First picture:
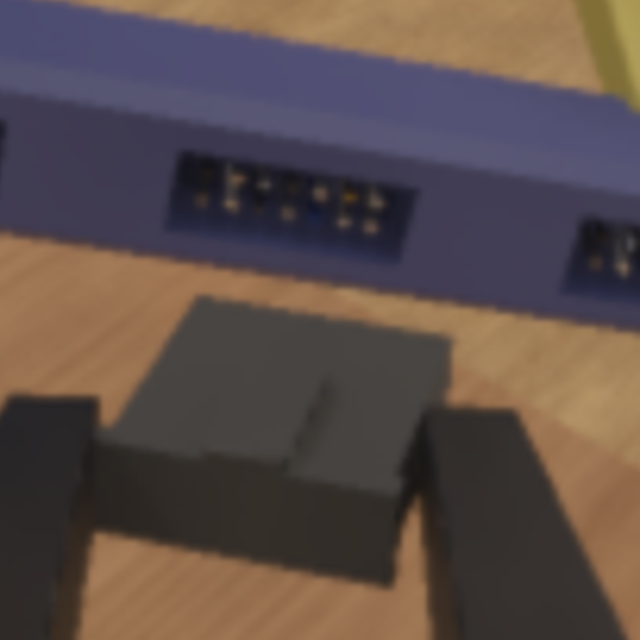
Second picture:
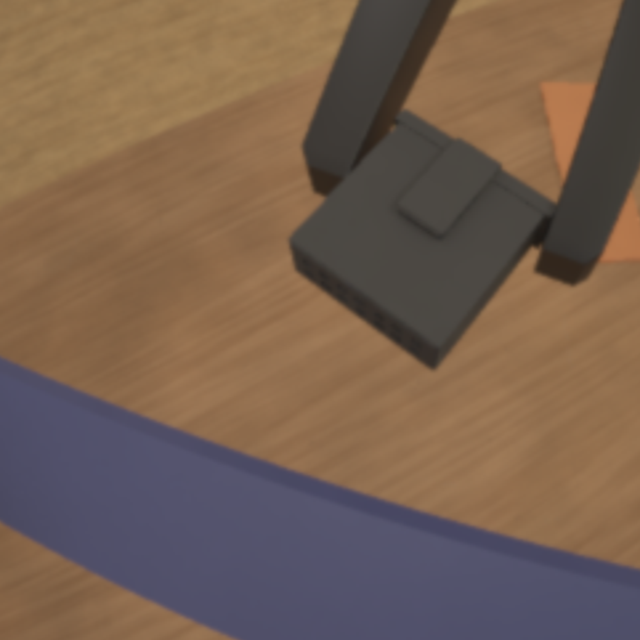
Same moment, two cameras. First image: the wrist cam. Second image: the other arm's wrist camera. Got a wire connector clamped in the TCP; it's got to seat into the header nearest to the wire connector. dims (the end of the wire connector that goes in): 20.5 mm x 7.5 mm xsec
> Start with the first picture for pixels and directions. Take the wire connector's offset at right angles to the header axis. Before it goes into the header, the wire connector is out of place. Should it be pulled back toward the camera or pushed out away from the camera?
Pulled back
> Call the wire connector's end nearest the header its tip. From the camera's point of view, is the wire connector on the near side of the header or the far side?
The far side.
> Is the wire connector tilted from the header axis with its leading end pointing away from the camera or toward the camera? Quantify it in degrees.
3 degrees away
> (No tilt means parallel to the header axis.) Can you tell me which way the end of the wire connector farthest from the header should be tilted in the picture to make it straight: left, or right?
Right
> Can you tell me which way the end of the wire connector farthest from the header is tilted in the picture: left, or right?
Left
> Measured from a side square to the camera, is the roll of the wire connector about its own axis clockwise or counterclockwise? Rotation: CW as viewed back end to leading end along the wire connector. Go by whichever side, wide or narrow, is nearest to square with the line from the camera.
counterclockwise
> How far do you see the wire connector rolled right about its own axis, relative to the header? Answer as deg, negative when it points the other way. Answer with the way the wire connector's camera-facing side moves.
-10
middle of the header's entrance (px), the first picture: [290, 209]
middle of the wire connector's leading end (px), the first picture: [323, 354]
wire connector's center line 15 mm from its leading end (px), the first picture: [269, 457]
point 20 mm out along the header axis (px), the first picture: [303, 333]
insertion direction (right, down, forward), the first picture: [-0.04, -0.50, 0.87]
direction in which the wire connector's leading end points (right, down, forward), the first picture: [0.28, -0.46, 0.84]
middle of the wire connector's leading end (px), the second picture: [360, 307]
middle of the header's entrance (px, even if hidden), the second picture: [302, 485]
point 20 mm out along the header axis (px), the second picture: [371, 311]
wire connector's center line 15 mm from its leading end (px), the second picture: [441, 214]
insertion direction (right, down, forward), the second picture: [-0.33, 0.83, -0.46]
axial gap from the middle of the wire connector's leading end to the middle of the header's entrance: 20.7 mm
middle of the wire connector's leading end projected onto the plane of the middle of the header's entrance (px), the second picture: [289, 483]
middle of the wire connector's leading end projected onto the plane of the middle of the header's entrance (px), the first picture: [308, 225]
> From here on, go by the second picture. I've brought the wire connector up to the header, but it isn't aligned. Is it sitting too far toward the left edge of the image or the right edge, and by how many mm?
The left edge, 1.3 mm
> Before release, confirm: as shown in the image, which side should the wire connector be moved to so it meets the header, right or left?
Right
